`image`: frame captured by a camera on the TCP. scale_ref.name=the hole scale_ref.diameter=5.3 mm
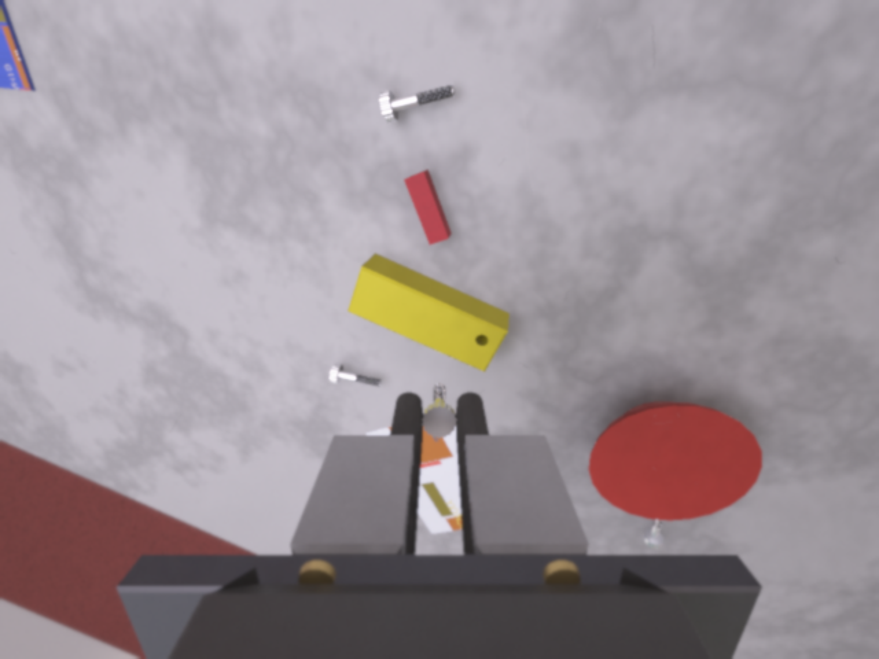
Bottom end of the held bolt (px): (439, 388)
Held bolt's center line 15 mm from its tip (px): (439, 407)
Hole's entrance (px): (481, 340)
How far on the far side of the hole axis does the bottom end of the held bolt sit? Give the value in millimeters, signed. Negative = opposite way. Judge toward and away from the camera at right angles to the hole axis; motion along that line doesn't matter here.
2.8
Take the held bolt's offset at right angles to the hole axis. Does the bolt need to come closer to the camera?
Yes.
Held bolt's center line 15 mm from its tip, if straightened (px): (430, 417)
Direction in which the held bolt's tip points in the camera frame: [0.00, -0.24, 0.97]
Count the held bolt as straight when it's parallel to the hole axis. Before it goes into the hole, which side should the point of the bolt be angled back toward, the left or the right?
It should be angled back toward the right.
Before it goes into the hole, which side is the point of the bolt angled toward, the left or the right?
It's angled toward the left.
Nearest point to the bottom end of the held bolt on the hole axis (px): (472, 390)
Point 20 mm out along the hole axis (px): (476, 367)
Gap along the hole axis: 33.6 mm
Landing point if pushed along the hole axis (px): (454, 339)
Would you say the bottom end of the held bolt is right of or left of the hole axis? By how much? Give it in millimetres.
10.8 mm left
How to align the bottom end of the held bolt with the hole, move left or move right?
Right
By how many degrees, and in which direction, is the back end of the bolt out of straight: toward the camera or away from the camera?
16.3°, toward the camera
